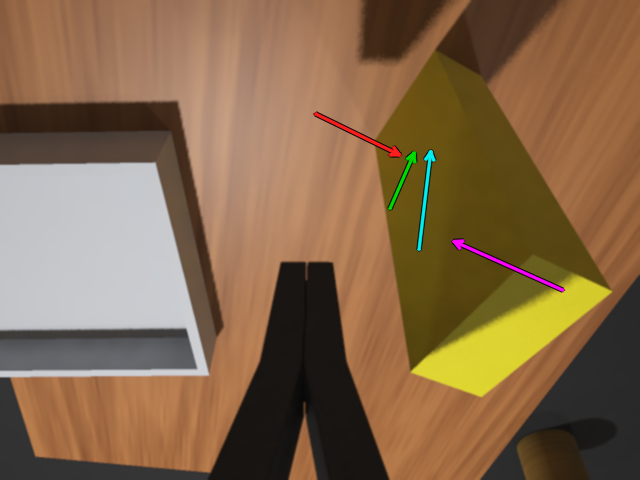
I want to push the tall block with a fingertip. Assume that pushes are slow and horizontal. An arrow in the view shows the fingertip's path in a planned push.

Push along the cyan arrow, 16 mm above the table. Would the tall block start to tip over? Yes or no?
No
